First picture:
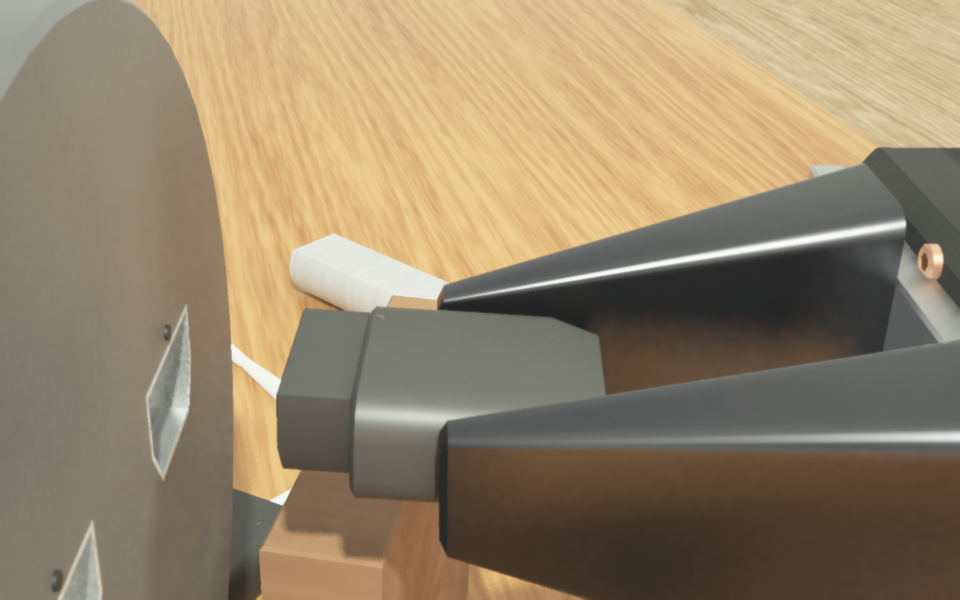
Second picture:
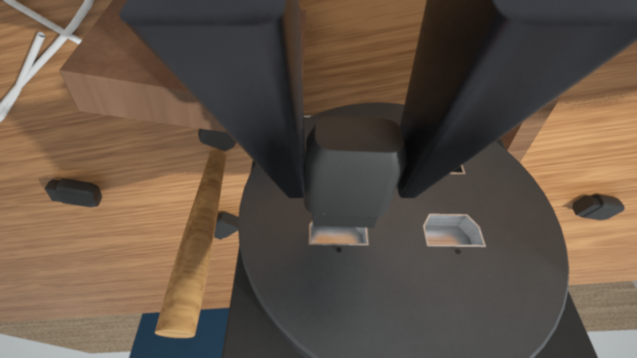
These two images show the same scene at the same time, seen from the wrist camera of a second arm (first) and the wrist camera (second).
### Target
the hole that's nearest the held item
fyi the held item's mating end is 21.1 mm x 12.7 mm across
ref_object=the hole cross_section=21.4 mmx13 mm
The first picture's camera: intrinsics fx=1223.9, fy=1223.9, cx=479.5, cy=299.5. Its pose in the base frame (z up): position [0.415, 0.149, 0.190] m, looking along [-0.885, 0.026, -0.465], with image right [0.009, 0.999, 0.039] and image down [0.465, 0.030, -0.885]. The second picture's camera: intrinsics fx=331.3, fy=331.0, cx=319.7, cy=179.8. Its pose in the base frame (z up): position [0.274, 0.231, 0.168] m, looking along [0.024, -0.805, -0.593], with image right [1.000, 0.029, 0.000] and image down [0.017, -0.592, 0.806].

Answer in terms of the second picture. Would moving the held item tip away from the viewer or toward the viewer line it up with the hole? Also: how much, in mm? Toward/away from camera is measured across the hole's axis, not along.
away, 1 mm

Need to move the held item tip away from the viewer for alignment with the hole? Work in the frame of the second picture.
yes

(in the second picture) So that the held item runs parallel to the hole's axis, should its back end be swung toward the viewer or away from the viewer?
toward

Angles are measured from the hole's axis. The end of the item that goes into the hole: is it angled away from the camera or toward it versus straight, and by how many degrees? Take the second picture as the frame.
Toward the camera, 2°

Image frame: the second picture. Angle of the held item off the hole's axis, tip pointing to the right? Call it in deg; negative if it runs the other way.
-2

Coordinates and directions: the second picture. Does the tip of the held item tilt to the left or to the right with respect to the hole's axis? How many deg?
left, 2 deg
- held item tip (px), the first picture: [290, 392]
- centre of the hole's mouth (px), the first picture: [171, 397]
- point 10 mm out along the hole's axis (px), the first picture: [252, 399]
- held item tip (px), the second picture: [342, 211]
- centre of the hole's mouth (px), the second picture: [338, 228]
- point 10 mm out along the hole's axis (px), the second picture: [340, 215]
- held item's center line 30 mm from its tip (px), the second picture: [354, 155]
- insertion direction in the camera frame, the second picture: [-0.03, 0.59, 0.81]
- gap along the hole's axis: 15 mm
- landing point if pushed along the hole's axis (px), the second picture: [339, 231]
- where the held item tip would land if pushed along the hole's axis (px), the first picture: [170, 389]
